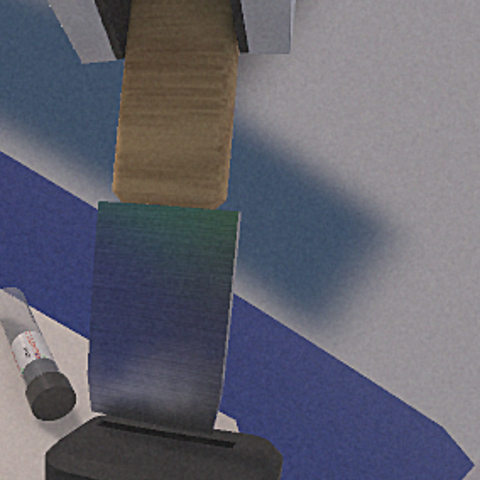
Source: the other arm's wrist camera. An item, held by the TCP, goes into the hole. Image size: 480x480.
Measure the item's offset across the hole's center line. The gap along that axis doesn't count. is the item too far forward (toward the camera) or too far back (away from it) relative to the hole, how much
too far forward, 2.5 mm

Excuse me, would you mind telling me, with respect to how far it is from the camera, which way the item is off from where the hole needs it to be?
Too near the camera

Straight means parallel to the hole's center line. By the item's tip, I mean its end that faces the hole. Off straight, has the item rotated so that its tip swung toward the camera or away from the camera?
Away from the camera

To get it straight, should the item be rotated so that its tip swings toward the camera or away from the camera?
Toward the camera

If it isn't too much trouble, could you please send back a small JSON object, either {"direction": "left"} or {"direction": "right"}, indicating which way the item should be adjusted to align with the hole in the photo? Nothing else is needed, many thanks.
{"direction": "right"}

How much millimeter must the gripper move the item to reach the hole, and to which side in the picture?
3.2 mm to the right
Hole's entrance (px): (165, 433)
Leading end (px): (150, 422)
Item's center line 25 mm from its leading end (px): (159, 298)
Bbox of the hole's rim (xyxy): [96, 419, 236, 447]
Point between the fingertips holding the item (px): (191, 24)
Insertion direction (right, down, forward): [-0.06, 0.99, 0.12]
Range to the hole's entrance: 11.3 cm
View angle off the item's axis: 69°
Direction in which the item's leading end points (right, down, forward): [-0.09, 0.98, 0.15]
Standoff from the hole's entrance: 3.1 mm
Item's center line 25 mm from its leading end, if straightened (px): (157, 297)
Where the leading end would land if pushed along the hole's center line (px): (149, 436)
